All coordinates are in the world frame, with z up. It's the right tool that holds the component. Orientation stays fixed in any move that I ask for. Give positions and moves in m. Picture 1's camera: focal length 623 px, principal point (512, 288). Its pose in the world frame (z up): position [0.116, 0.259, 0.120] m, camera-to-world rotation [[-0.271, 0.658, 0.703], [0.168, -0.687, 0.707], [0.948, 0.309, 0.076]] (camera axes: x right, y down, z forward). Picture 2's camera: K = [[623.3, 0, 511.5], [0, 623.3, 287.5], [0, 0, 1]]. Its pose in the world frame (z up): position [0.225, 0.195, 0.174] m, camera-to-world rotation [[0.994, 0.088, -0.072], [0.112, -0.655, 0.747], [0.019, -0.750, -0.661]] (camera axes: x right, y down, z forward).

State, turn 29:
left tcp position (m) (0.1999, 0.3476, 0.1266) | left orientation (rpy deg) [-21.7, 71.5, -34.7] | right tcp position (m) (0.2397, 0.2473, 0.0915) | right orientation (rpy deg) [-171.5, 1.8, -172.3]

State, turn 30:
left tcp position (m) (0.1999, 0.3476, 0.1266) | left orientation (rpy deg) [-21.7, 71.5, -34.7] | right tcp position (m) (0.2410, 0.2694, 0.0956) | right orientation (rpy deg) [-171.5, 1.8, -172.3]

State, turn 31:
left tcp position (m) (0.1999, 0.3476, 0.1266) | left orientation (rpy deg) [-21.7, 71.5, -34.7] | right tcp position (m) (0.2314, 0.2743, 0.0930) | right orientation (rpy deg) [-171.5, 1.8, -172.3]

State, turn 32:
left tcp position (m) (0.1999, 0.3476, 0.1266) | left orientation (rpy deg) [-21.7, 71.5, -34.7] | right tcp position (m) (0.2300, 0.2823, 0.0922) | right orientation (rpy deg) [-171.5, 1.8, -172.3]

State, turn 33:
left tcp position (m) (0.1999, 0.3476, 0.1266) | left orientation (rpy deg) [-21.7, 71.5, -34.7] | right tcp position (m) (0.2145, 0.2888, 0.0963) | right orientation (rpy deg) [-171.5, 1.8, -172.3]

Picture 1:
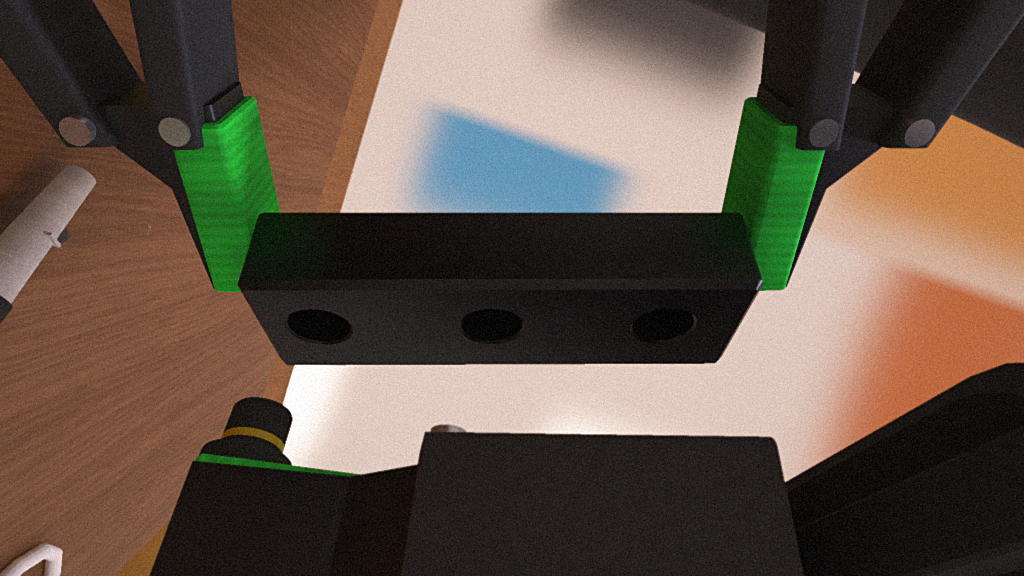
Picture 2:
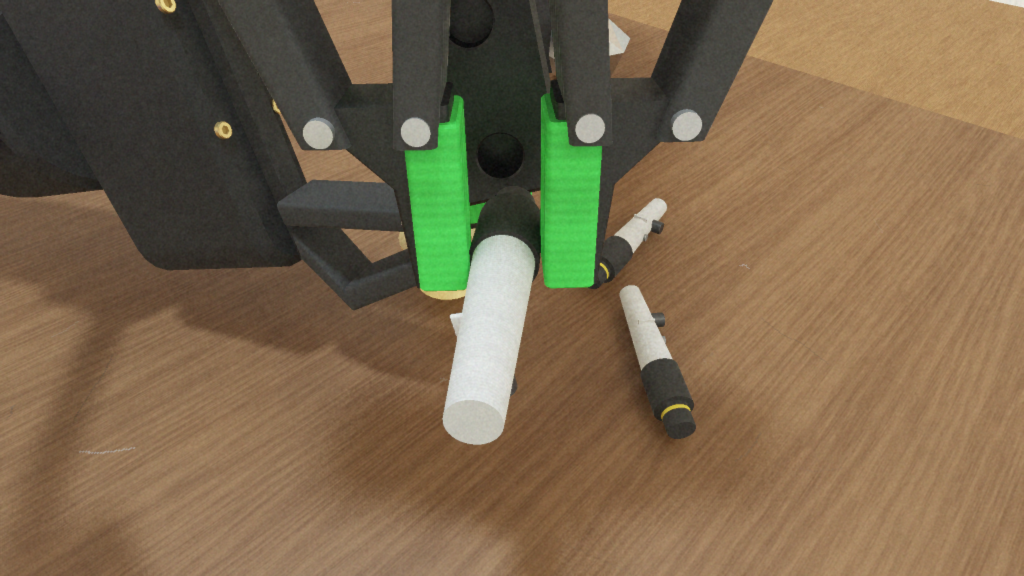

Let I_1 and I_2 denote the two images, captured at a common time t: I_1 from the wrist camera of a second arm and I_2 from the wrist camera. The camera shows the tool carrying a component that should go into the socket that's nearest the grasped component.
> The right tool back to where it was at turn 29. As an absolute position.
(0.2397, 0.2473, 0.0915)
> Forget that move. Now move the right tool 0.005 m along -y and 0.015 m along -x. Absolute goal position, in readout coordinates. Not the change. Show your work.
Now at (0.2145, 0.2888, 0.0963)
Move by (-0.0150, -0.0050, 0.0000)
x: 0.2145 - 0.0150 = 0.1995
y: 0.2888 - 0.0050 = 0.2838
z: 0.0963 + 0.0000 = 0.0963
Final answer: (0.1995, 0.2838, 0.0963)
